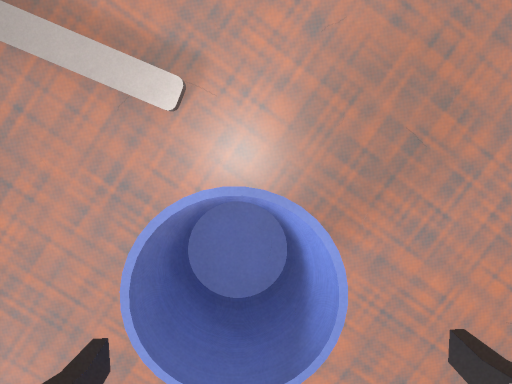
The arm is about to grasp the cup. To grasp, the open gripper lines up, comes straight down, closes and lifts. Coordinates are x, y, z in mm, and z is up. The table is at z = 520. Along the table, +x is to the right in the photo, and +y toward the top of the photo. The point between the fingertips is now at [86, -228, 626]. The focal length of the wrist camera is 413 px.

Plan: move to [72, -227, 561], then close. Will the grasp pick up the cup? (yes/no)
yes
